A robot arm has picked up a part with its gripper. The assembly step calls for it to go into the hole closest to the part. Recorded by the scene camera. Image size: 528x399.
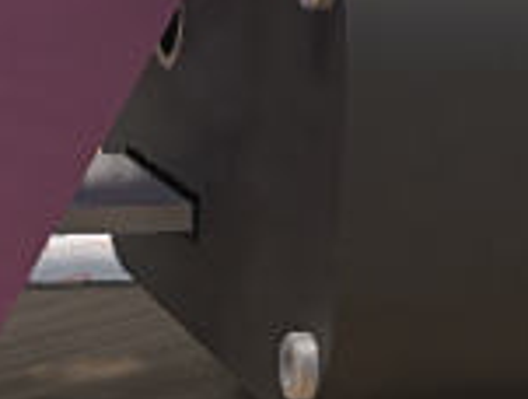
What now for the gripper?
It's lined up and straight, so slide it straight in.

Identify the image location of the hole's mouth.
[160, 192]

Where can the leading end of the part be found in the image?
[157, 190]

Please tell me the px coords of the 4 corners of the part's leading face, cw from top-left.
[124, 153], [194, 204], [193, 230], [123, 177]

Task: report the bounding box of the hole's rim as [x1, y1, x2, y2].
[126, 146, 199, 243]

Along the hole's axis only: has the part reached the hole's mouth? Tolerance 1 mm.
Yes

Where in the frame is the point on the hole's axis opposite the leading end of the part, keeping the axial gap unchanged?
[157, 192]

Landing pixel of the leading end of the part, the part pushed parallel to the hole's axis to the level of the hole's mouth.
[160, 190]
